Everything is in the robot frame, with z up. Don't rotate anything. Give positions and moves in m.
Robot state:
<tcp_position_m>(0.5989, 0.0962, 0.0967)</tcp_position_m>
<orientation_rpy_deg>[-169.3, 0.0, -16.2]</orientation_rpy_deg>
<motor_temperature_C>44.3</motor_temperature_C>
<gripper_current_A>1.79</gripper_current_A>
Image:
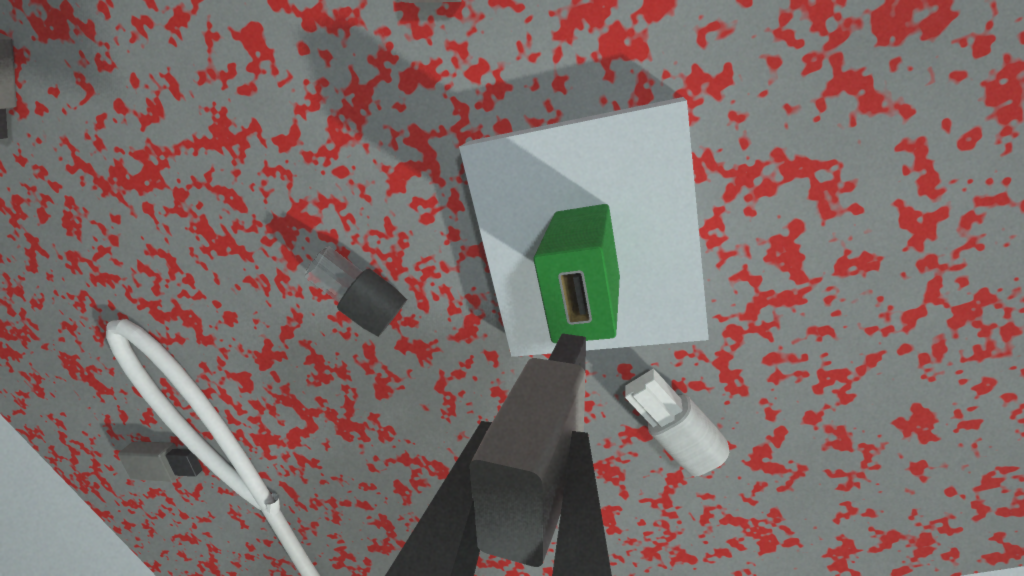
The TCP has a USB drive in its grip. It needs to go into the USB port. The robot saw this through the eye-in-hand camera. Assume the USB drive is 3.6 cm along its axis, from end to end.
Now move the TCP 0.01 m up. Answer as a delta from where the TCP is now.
(0.0000, 0.0000, 0.0100)
